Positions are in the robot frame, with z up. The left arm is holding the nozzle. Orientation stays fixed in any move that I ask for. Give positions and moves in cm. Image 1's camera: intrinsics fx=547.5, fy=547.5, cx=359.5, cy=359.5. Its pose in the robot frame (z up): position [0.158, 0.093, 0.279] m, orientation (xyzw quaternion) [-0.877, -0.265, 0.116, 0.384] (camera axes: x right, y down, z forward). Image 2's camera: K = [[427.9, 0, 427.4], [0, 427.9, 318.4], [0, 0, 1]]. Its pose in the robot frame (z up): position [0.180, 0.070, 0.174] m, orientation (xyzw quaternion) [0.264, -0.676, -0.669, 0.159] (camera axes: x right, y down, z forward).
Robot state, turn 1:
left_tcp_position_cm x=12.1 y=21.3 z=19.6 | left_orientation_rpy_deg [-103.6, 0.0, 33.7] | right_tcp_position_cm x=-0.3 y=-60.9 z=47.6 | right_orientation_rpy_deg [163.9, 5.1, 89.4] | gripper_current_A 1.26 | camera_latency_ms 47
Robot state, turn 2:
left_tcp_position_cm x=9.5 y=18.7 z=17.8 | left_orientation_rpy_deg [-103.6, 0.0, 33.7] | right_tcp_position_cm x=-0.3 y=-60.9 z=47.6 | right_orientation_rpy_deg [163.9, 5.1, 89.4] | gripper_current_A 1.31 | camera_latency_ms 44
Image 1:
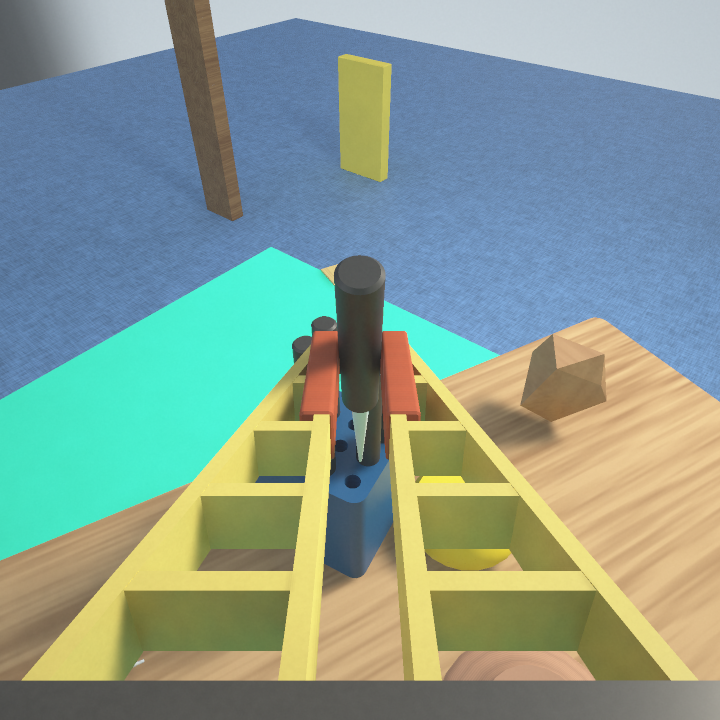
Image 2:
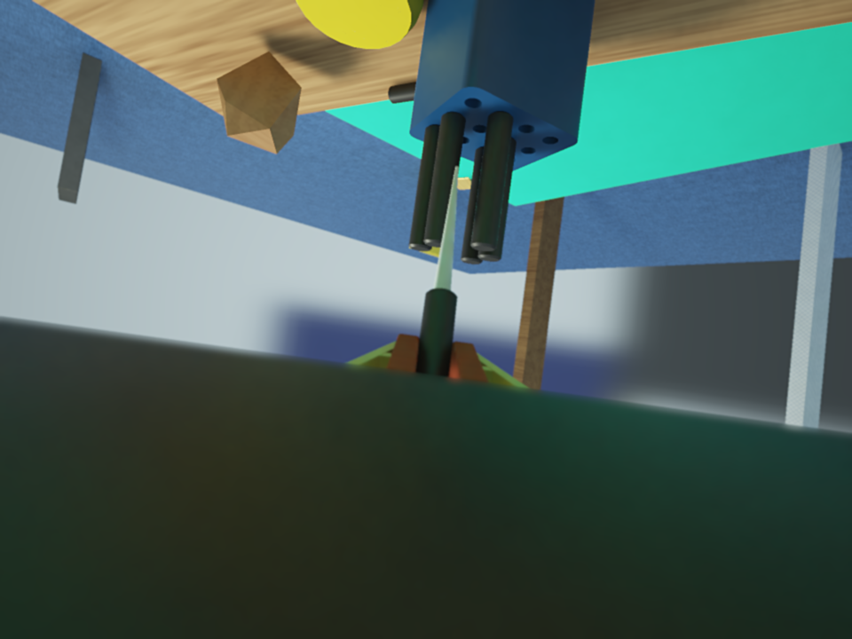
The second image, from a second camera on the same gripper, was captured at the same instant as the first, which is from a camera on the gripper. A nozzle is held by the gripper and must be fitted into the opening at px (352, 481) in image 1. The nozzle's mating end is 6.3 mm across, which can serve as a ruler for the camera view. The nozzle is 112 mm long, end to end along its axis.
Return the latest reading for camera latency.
44 ms
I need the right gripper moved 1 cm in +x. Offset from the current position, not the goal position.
x=1.0 y=0.0 z=0.0
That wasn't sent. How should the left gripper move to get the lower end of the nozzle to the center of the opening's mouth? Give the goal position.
x=8.4 y=19.7 z=14.4
